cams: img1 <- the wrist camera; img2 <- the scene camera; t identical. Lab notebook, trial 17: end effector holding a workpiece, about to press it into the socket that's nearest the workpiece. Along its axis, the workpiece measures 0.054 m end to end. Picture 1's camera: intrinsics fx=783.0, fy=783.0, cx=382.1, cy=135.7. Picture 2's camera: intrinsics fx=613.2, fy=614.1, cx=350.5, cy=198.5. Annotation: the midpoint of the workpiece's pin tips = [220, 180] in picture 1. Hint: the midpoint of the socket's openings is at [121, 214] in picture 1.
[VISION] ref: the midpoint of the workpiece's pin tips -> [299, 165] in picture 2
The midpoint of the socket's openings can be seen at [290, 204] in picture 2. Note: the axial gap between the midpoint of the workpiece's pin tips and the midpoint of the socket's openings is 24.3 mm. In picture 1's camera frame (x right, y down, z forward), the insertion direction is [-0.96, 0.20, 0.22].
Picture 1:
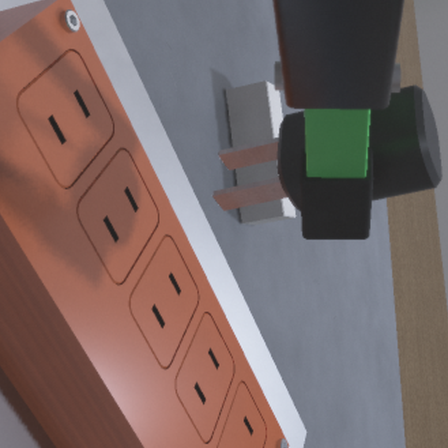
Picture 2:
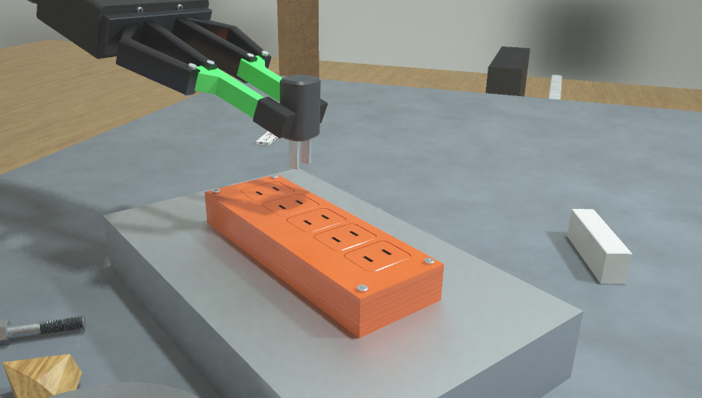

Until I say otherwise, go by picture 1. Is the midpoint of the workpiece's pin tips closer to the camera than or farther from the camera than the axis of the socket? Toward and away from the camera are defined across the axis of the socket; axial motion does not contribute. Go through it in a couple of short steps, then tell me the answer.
Picture 1: tip at [220, 180], socket at [121, 214]
Picture 2: tip at [299, 165], socket at [290, 204]
Let g be the gap along the axis, d the offset away from picture 1's camera, and s the offset downward in picture 1
s ≈ -3.3 mm
In picture 1 it looks 24.0 mm out along the axis: 0.85 g + 0.53 d + 0.01 s = 24.0
In picture 2 it looks 6.3 mm across the axis (right is positive): 1.0 d + 0.07 s = 6.3
Solving: g = 24.2 mm, d = 6.5 mm
Answer: farther

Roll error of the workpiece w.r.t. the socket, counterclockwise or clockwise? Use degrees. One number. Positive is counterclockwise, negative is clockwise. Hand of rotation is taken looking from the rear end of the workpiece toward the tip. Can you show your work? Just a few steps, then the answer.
Across its tip, its midline runs from [216, 203] to [223, 158]
Matched to the socket, that would run from [212, 196] to [227, 165]
So it's rolled about 21° counterclockwise
Answer: 21

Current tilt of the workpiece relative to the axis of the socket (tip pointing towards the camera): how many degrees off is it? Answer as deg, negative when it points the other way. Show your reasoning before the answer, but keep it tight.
If it were straight, the workpiece would be seen about 65° from end-on
It's seen about 66° from end-on
Its rear end leans 66 - 65 = 1° farther from the camera, so its tip points closer to the camera
Answer: 1

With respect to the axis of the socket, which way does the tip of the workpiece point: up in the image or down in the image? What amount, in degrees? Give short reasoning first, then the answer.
Tip at [220, 180]
50 mm back along its center line: [415, 138]
If it were straight, that would be at [415, 141]
The difference has a component of 3.3 px up in the image
At about 4.28 px/mm, that's 3.3 / 4.28 = 0.8 mm
Its rear end leans asin(0.8 / 50) = 1° that way, so its tip points down in the image
Answer: down, 1°
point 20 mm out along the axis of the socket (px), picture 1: [195, 199]
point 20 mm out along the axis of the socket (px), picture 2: [289, 174]
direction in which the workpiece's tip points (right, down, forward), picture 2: [-0.04, 0.93, 0.37]
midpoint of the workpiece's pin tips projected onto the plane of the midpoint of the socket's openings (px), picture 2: [300, 201]
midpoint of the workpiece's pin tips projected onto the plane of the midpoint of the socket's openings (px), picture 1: [133, 198]
